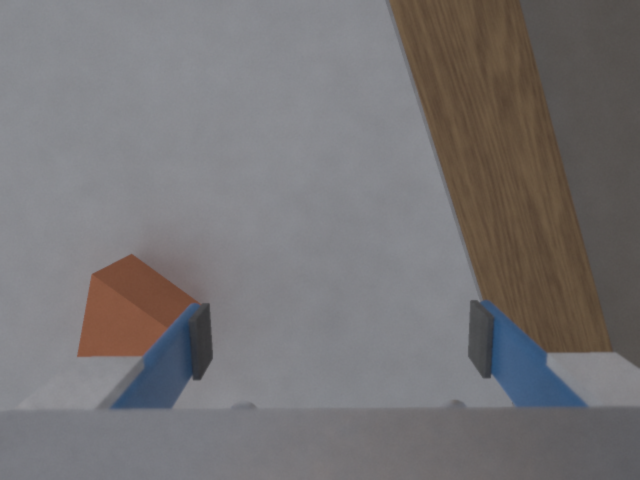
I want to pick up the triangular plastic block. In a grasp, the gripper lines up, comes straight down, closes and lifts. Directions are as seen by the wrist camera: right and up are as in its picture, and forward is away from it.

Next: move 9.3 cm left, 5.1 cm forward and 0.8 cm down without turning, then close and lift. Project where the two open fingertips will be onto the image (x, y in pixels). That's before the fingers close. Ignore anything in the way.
(25, 325) and (214, 323)

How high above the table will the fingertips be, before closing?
2.9 cm

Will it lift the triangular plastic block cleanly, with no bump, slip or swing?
Yes
